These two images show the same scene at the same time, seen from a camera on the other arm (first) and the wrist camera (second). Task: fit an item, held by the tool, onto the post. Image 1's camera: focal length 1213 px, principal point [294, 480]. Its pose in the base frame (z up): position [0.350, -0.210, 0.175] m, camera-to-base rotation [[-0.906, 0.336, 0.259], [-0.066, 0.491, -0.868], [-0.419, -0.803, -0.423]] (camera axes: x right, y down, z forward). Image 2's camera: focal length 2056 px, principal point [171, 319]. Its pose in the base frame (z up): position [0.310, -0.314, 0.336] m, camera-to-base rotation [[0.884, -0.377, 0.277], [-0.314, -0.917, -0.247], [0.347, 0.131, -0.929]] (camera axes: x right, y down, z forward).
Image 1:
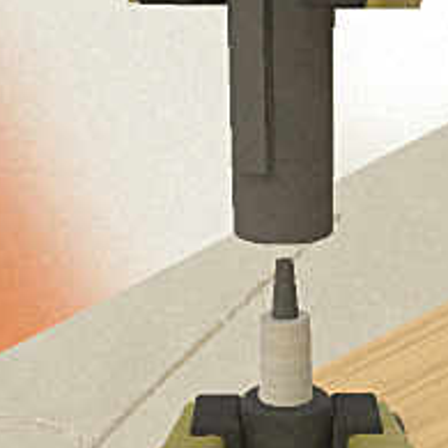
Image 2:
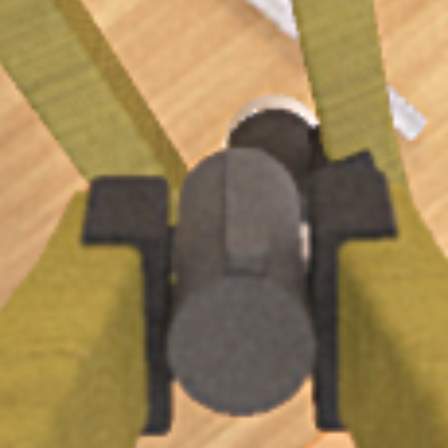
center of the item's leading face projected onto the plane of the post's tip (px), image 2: [238, 185]
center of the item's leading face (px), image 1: [283, 232]

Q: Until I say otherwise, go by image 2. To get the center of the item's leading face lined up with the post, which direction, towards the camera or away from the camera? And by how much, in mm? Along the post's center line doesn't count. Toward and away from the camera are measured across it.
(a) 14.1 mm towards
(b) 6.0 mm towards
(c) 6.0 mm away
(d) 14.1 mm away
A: d

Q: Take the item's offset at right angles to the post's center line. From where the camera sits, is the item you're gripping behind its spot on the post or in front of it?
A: In front
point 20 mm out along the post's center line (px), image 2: [293, 369]
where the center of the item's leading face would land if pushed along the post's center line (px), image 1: [283, 290]
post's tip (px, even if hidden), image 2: [287, 304]

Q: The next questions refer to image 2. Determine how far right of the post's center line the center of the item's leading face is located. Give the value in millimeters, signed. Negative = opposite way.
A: -4.7

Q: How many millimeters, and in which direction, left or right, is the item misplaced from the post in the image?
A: 4.7 mm, left
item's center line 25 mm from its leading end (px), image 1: [281, 22]
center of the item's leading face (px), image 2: [238, 204]
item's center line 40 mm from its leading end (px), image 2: [241, 335]
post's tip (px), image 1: [284, 259]
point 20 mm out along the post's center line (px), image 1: [283, 112]
